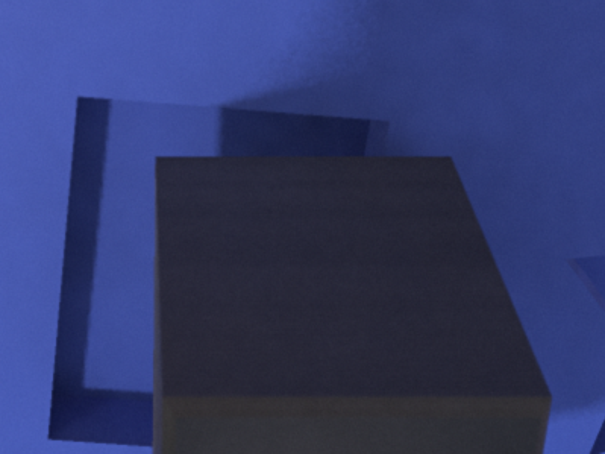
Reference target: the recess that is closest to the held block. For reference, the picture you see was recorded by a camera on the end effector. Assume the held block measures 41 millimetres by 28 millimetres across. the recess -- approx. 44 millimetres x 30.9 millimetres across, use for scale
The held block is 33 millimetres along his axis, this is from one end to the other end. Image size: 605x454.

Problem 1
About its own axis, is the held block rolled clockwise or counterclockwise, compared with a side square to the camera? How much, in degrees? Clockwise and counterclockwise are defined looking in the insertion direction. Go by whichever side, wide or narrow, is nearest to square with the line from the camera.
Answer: Clockwise, 11°

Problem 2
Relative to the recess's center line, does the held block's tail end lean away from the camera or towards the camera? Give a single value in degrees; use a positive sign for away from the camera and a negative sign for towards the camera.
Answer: 0

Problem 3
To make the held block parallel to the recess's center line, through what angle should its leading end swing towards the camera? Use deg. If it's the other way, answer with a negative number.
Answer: 0

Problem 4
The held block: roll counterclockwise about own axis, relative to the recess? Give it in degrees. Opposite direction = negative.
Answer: 5

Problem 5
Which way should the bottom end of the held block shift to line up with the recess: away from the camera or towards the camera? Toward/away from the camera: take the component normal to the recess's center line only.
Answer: Towards

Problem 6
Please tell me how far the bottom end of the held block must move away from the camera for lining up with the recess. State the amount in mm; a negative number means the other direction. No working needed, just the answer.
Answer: -1.5

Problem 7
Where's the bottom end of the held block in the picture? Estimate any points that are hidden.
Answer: (291, 323)

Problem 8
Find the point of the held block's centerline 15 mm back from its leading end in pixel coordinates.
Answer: (311, 437)

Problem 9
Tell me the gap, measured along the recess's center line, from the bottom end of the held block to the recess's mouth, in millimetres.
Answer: 4.7 mm

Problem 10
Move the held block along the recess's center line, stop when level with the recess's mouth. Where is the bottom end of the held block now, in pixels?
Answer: (286, 292)

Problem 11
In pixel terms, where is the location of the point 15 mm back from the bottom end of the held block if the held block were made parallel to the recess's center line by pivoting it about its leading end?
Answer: (311, 437)
